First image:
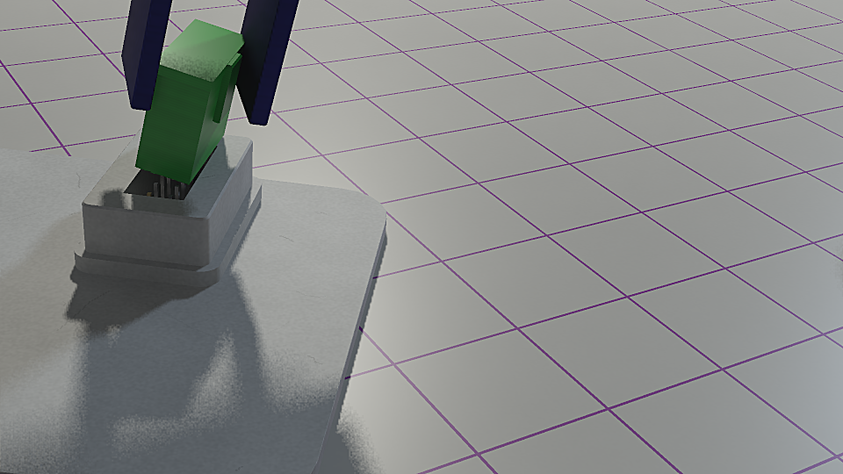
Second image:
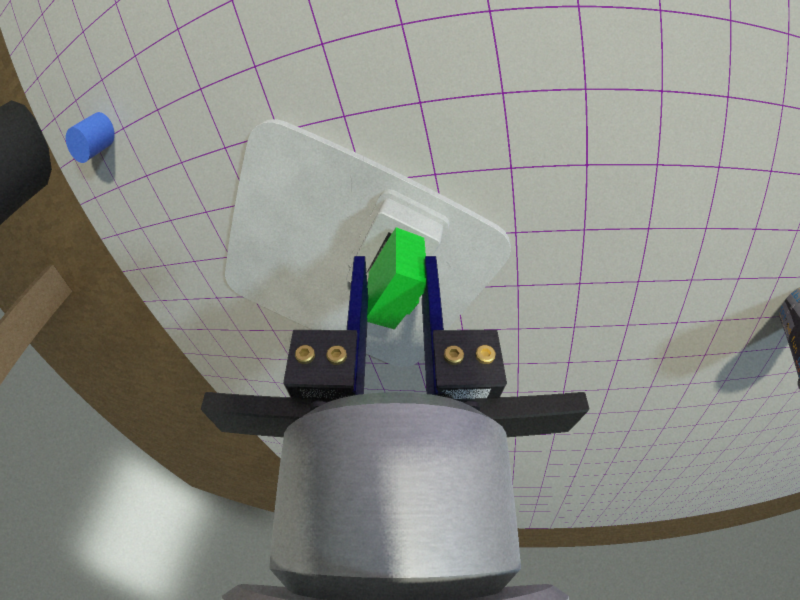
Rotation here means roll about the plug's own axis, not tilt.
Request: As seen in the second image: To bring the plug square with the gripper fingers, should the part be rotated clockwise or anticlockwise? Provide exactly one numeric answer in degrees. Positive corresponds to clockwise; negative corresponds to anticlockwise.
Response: -25

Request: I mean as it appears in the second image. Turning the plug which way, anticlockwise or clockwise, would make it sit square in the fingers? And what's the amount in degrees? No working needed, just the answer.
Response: anticlockwise, 25°

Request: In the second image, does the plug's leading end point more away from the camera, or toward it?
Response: away

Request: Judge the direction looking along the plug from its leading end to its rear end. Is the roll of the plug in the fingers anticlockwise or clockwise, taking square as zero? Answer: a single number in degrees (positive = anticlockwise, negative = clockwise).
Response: +25
